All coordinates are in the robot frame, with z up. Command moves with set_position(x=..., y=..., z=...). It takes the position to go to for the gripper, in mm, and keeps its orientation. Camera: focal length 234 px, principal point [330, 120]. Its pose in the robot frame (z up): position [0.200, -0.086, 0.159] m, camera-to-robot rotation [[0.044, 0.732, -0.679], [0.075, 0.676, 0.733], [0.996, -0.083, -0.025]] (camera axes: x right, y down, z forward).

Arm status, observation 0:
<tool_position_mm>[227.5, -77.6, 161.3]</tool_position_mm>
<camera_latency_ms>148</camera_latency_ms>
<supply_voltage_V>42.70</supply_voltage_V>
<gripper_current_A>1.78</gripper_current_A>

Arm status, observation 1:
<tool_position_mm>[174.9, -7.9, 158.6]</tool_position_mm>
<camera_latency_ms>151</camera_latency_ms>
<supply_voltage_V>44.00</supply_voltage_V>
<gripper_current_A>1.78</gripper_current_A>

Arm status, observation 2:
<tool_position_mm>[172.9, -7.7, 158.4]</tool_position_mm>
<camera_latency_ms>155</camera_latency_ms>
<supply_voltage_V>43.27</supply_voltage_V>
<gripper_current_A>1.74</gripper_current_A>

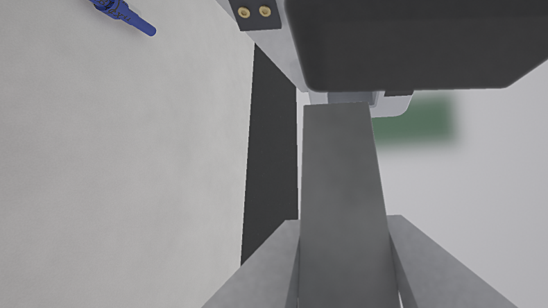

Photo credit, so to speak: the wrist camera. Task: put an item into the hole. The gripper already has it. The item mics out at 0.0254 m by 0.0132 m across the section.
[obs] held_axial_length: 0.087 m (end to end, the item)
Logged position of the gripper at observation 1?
[174.9, -7.9, 158.6]
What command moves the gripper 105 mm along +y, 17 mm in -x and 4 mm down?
set_position(x=155.9, y=97.3, z=154.4)
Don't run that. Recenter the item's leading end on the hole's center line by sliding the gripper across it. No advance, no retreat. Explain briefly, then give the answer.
Now at [172.9, -7.7, 158.4]
Move by [-4.0, 22.2, 8.5]
x: 172.9 - 4.0 = 168.9
y: -7.7 + 22.2 = 14.5
z: 158.4 + 8.5 = 166.9
=> set_position(x=168.9, y=14.5, z=166.9)
